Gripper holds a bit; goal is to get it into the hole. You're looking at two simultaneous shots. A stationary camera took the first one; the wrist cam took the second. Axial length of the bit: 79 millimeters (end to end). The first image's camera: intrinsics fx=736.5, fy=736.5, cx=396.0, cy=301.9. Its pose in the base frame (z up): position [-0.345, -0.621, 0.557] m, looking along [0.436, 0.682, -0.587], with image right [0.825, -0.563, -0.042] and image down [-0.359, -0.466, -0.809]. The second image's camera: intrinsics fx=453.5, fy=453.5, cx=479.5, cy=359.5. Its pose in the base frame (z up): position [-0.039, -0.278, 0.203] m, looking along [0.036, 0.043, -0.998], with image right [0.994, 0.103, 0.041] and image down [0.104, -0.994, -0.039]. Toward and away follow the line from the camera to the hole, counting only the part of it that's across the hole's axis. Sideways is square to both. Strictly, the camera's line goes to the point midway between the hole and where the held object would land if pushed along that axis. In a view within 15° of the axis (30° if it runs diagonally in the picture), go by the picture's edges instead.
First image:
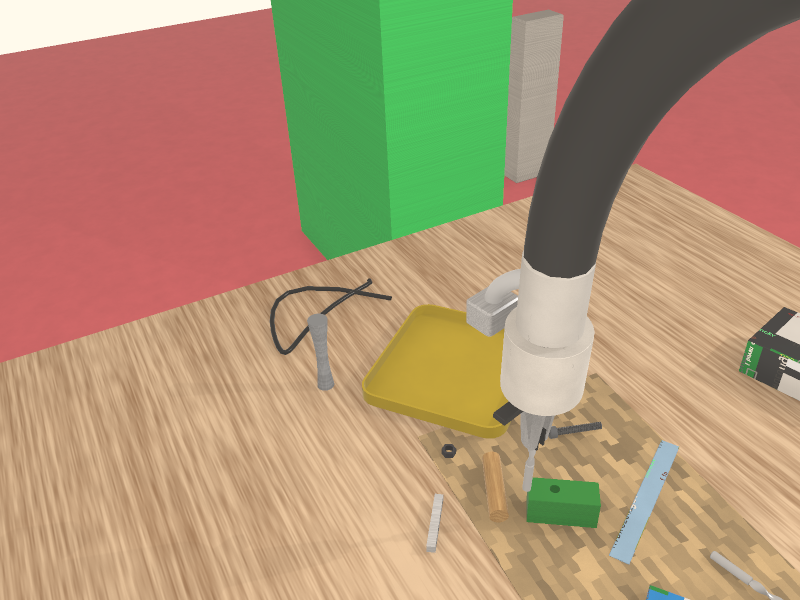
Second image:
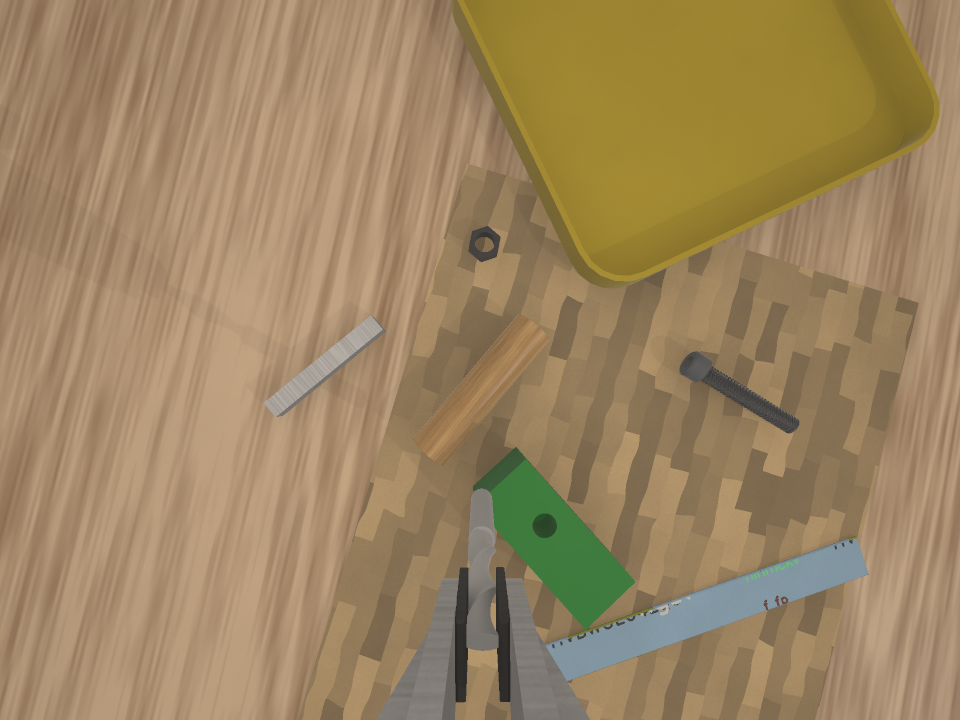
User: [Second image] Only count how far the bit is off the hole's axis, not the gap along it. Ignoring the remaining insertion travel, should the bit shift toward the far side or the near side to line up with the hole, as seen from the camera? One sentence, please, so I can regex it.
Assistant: It should shift toward the far side.

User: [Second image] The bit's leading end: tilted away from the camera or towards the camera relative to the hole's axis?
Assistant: Towards

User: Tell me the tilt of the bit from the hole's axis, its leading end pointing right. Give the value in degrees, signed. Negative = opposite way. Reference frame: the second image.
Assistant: 3.6

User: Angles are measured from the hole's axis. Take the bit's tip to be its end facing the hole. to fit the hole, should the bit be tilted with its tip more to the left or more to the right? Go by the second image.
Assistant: left

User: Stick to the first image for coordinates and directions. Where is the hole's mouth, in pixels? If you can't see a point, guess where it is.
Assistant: [554, 488]

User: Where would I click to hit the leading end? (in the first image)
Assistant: [526, 488]

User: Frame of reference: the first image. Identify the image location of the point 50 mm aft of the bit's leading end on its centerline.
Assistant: [531, 452]

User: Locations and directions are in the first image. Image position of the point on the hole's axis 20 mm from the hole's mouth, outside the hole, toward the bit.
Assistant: [556, 473]

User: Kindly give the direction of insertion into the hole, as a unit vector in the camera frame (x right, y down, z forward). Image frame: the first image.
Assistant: [0.04, 0.81, 0.59]

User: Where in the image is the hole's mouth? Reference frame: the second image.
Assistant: [544, 525]

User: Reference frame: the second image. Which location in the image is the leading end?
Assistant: [481, 498]

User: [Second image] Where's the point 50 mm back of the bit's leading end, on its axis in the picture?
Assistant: [482, 565]

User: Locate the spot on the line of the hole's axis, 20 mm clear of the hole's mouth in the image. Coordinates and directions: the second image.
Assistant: [555, 545]

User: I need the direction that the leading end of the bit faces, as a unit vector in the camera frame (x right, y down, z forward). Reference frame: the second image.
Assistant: [0.00, -0.02, 1.00]

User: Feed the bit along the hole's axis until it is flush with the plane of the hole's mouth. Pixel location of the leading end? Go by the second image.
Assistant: [480, 492]

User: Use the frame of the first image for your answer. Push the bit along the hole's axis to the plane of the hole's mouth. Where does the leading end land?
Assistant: [525, 495]
